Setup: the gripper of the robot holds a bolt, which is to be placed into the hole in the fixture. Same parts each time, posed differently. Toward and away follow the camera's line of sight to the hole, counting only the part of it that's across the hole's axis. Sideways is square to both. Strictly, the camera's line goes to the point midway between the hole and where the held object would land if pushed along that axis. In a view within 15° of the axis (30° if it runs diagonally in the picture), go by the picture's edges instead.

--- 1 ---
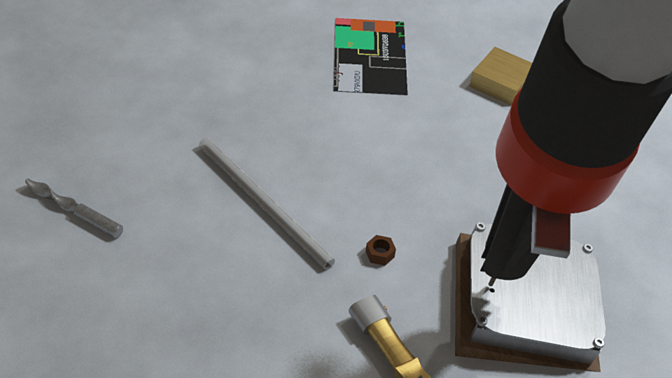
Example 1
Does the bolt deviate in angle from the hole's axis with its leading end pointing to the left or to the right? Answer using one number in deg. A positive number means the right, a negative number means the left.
0.4
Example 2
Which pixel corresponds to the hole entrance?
[492, 290]
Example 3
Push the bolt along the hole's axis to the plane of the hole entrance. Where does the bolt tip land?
[489, 287]
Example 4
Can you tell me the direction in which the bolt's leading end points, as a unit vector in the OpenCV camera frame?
[-0.08, 0.52, 0.85]

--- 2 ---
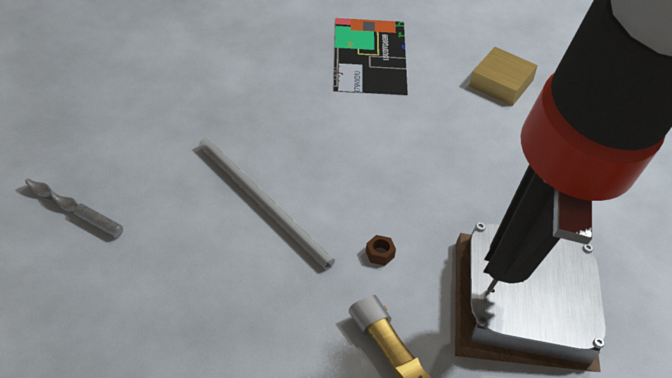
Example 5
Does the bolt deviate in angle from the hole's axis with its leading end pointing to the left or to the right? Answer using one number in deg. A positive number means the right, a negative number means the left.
-2.2
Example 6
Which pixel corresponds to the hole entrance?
[492, 290]
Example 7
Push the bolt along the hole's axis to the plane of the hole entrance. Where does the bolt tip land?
[488, 291]
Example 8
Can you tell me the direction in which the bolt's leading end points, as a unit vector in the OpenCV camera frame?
[-0.18, 0.58, 0.80]
